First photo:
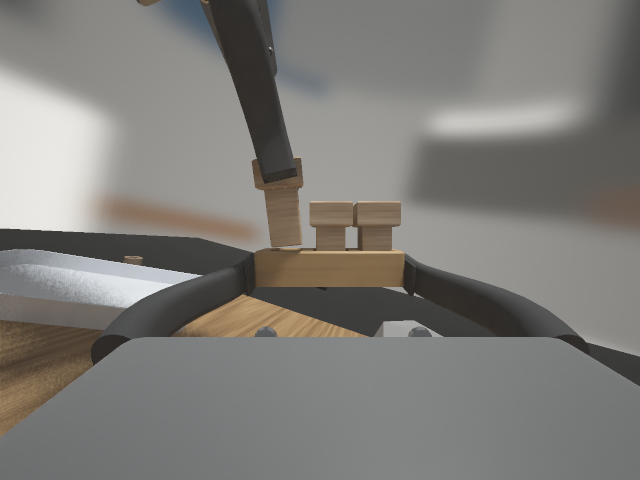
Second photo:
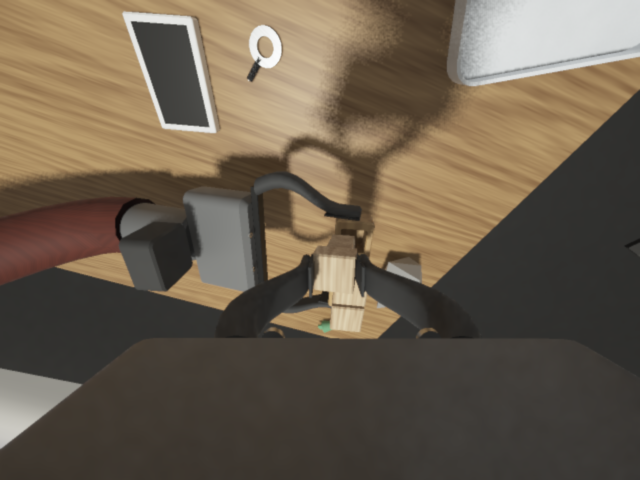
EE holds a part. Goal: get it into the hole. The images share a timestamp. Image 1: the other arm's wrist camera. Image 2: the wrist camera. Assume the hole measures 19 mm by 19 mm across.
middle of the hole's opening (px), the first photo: (286, 249)
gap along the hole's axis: 4 mm
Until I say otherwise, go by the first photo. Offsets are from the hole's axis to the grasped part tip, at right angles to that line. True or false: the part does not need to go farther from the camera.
False
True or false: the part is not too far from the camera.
True
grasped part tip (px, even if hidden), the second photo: (343, 245)
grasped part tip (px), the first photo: (287, 243)
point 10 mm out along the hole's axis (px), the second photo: (353, 248)
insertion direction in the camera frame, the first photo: [0.00, 1.00, 0.04]
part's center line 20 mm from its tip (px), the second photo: (339, 256)
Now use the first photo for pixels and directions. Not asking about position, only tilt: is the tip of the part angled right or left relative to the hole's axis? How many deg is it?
6° right
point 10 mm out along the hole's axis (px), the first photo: (286, 232)
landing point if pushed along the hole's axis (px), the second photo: (343, 243)
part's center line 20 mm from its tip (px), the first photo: (283, 207)
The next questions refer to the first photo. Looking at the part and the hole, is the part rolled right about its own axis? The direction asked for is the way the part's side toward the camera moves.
yes
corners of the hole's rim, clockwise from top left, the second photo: (341, 229), (367, 231), (363, 253), (339, 251)
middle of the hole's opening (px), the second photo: (352, 241)
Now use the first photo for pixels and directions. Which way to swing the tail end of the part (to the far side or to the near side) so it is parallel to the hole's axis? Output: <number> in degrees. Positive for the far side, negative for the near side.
8
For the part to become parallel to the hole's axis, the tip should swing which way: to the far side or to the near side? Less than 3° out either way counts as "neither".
near side
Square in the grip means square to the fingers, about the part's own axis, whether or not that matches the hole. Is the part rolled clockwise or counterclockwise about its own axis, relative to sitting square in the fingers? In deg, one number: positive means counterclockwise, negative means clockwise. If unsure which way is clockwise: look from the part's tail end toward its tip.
-1
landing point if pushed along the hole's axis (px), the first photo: (287, 250)
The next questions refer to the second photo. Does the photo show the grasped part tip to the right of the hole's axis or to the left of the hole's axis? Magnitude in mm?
7 mm left
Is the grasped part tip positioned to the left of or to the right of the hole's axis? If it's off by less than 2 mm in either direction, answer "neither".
left
